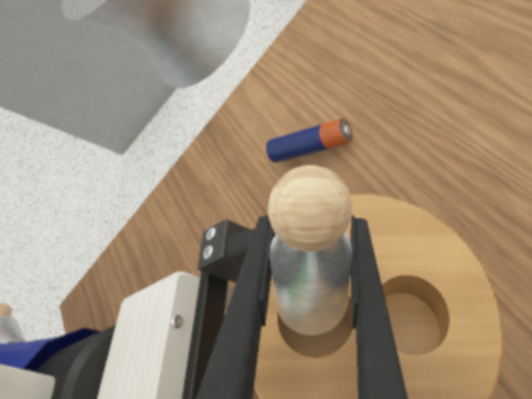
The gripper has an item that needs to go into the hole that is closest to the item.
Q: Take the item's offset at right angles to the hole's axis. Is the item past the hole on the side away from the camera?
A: Yes
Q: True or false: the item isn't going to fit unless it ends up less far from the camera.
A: True
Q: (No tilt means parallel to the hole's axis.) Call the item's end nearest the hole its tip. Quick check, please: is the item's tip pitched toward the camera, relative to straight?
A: Yes
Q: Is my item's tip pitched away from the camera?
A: No.
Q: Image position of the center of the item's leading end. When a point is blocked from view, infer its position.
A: (312, 298)
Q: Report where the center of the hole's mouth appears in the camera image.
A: (315, 315)
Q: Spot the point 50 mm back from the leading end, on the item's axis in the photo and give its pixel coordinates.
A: (309, 183)
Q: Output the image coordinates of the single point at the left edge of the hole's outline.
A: (277, 315)
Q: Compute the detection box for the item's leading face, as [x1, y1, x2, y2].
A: [278, 266, 345, 333]
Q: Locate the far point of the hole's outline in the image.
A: (315, 276)
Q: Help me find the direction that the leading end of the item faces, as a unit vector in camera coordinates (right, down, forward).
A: [-0.01, 0.72, 0.69]
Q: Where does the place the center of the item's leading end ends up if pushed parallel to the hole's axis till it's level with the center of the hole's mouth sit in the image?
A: (312, 309)
